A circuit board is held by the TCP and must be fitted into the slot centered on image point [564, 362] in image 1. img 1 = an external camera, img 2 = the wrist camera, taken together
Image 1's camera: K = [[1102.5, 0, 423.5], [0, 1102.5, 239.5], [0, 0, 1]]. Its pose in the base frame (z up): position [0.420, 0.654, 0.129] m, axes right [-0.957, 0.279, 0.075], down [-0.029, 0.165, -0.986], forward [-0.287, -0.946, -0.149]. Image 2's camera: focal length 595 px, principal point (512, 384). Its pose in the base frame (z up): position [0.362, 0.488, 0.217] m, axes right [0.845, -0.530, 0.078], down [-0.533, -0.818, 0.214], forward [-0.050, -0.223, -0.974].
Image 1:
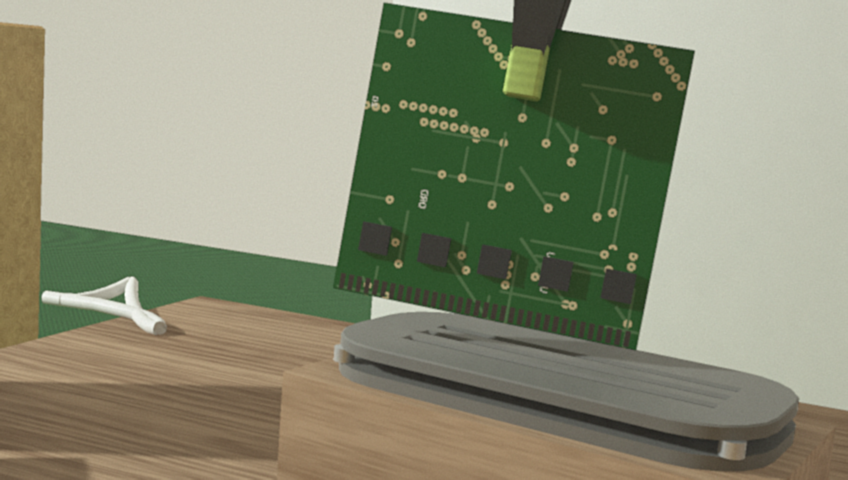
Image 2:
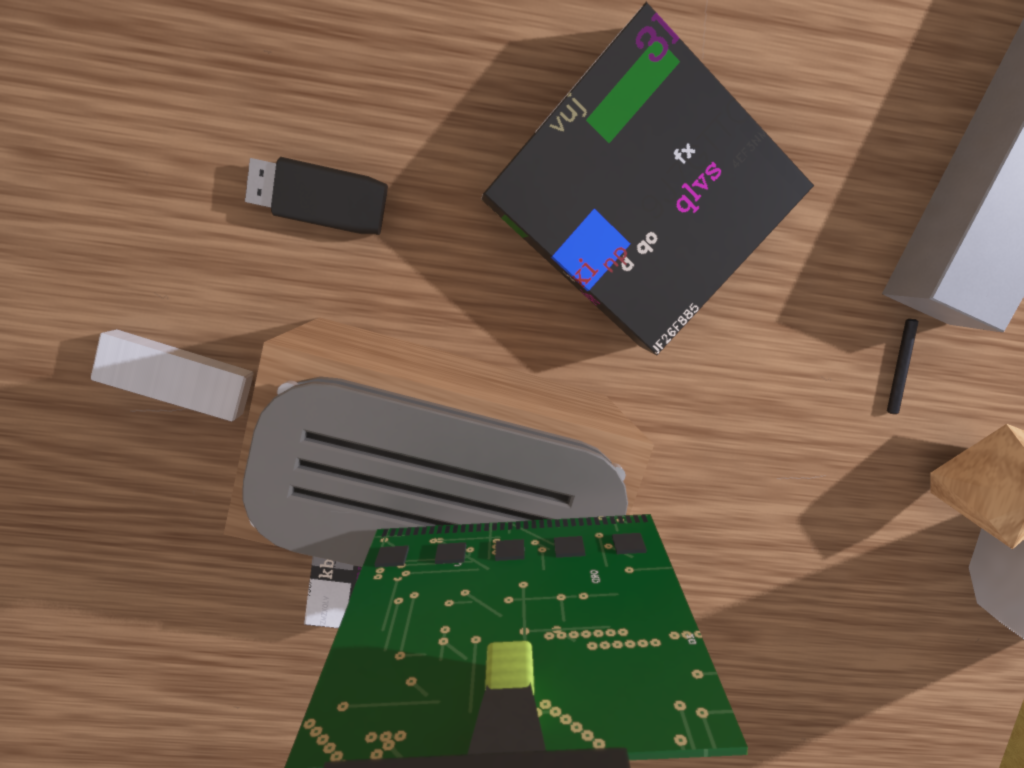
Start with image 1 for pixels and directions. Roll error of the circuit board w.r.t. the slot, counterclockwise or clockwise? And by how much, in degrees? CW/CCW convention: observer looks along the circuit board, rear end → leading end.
counterclockwise, 20 deg
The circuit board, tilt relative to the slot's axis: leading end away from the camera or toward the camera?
toward
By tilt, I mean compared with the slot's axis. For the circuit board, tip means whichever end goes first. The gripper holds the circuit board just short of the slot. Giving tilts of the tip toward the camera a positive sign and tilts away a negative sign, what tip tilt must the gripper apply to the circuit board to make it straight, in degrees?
-6°
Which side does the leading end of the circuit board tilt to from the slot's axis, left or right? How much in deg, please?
left, 5 deg
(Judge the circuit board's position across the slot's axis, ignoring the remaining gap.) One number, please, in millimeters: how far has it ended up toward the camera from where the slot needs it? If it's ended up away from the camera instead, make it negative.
-8.9 mm
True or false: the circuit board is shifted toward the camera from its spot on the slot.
False
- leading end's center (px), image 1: (481, 318)
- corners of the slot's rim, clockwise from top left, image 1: (425, 333), (431, 331), (724, 395), (720, 397)
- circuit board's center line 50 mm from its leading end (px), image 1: (521, 100)
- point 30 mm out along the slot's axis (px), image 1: (577, 226)
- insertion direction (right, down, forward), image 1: [-0.07, 0.99, 0.15]
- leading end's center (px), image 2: (513, 523)
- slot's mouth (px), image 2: (433, 496)
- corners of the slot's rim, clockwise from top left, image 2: (301, 460), (561, 522), (558, 530), (299, 469)
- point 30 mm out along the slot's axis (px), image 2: (426, 552)
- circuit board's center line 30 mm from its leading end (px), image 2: (513, 601)
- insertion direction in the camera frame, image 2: [-0.08, -0.21, 0.97]
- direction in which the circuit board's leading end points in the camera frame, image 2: [0.00, -0.32, 0.95]
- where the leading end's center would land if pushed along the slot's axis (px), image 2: (511, 513)
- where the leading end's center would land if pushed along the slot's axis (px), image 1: (478, 343)
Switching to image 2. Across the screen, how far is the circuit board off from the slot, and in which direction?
20.4 mm to the right
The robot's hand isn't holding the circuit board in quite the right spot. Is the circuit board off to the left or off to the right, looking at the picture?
It's off to the right.
